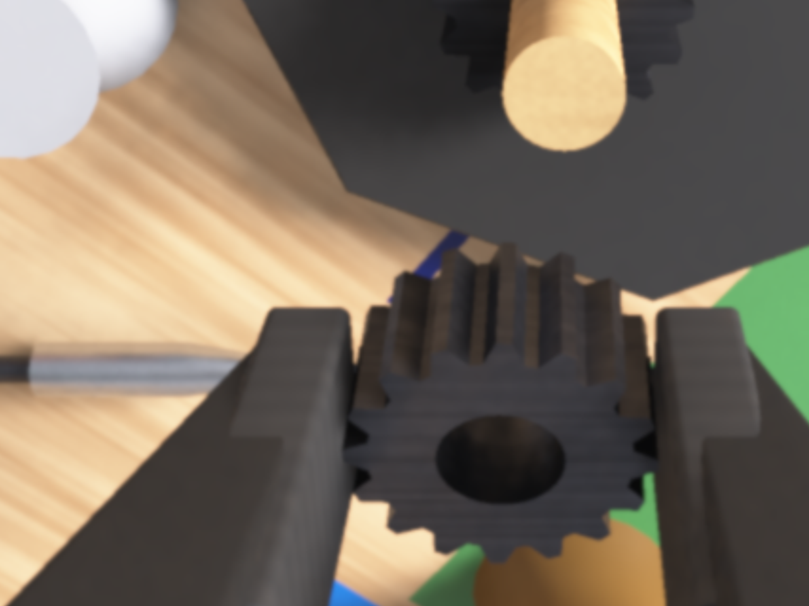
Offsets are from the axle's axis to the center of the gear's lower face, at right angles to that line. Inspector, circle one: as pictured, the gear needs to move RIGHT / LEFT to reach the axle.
Right
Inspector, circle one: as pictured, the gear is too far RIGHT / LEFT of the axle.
Left
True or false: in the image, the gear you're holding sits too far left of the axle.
True
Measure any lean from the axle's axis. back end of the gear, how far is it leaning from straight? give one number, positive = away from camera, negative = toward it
+10°
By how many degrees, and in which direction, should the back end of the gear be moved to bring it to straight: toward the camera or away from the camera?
10°, toward the camera
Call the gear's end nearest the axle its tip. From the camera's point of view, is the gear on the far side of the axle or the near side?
The far side
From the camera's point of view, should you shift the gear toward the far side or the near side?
The near side
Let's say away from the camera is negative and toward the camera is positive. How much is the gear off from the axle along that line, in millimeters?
-22.5 mm
